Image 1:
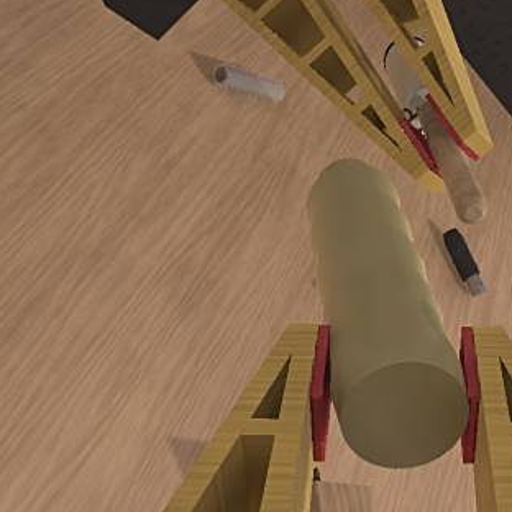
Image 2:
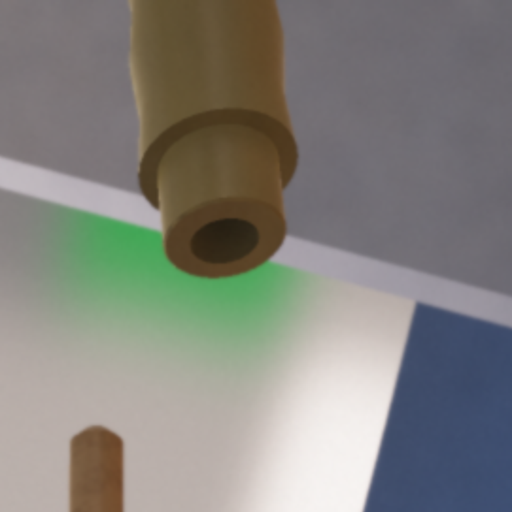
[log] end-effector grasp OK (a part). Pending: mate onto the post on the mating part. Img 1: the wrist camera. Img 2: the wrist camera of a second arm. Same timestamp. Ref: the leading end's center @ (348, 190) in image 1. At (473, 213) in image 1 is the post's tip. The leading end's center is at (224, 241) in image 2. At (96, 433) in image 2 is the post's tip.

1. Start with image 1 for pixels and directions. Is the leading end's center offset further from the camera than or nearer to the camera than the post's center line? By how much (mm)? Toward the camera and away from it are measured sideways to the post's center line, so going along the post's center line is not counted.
nearer, 19.4 mm

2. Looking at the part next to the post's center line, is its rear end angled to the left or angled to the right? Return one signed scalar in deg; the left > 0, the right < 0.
-1.5

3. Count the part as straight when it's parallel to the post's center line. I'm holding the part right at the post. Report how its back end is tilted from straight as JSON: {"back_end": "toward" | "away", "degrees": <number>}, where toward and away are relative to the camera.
{"back_end": "toward", "degrees": 4.8}

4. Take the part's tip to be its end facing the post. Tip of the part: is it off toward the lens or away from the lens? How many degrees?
Away from the lens, 4.8°

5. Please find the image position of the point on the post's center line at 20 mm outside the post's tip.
(493, 258)

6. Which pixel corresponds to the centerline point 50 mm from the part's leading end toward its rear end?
(377, 306)

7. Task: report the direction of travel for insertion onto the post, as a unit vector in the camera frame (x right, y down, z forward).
[-0.14, -0.61, 0.78]

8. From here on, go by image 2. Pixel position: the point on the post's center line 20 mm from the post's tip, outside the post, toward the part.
(96, 309)

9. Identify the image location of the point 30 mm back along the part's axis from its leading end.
(203, 27)

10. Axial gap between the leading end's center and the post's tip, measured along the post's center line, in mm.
8.4 mm

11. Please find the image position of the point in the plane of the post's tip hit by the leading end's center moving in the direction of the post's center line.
(227, 303)

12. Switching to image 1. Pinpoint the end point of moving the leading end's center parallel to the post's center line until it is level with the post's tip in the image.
(345, 173)

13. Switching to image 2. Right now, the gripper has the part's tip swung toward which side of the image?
Right

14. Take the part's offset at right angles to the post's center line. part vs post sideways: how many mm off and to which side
16.3 mm, right
